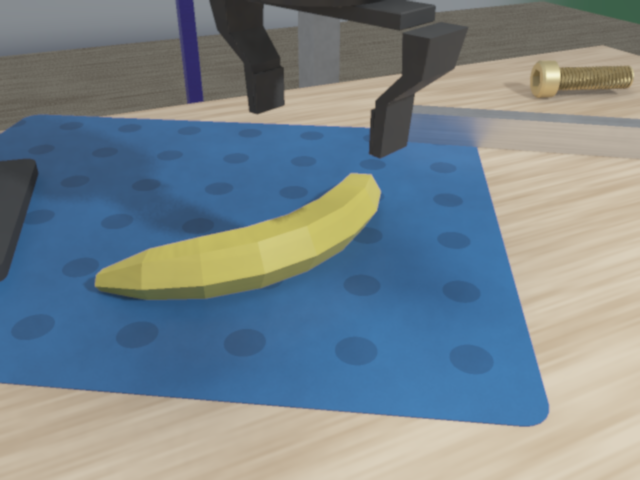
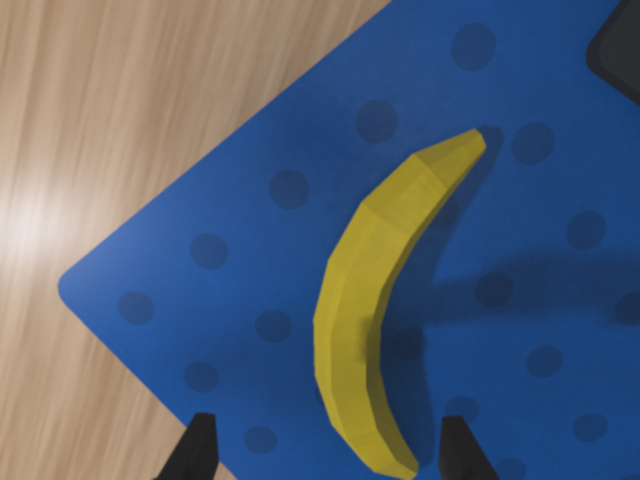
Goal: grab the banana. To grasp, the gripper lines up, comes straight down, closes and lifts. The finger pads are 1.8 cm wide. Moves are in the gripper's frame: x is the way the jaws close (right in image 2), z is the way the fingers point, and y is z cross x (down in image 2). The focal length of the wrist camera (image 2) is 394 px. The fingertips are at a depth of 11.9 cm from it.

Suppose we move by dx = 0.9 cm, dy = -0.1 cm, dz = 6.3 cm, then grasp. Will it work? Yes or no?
Yes

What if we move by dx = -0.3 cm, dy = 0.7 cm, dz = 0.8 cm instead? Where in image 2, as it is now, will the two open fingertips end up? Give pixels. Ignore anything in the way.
(218, 437) and (422, 440)

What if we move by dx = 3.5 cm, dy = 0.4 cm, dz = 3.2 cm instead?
(332, 385) and (508, 387)

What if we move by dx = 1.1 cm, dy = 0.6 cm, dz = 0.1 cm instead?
(255, 452) and (473, 455)

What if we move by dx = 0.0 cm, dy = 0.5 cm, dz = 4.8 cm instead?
(249, 364) and (407, 366)

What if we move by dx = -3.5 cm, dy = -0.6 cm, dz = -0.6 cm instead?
(88, 435) and (321, 438)

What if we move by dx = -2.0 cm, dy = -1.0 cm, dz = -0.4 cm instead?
(143, 418) and (375, 421)

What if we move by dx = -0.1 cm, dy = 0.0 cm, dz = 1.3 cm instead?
(225, 410) and (426, 412)
